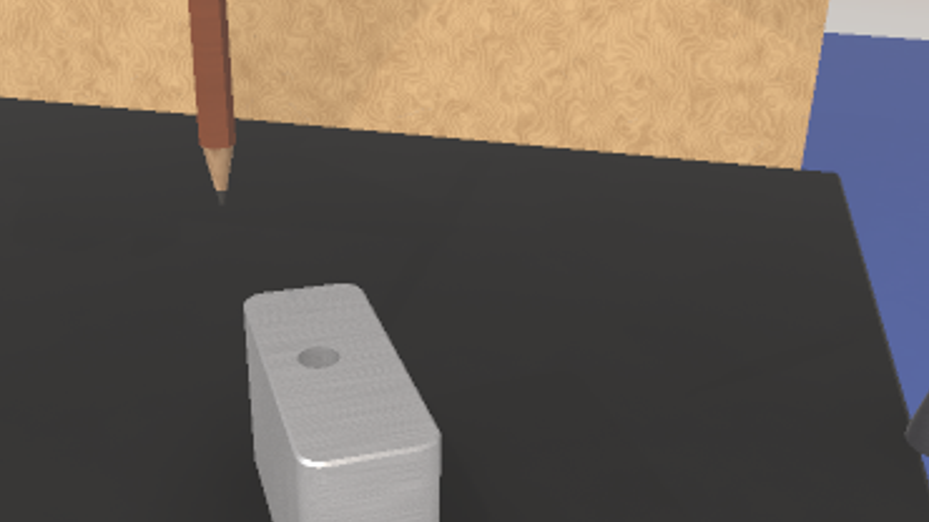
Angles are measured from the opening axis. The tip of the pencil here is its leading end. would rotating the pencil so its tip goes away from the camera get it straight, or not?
yes

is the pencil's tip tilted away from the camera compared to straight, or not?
no

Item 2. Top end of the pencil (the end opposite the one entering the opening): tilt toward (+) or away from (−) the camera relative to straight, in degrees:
-5°

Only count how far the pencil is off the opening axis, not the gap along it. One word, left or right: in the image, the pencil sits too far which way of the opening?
left

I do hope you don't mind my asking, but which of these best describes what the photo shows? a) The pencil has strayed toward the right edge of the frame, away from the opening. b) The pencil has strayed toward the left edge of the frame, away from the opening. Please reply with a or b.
b
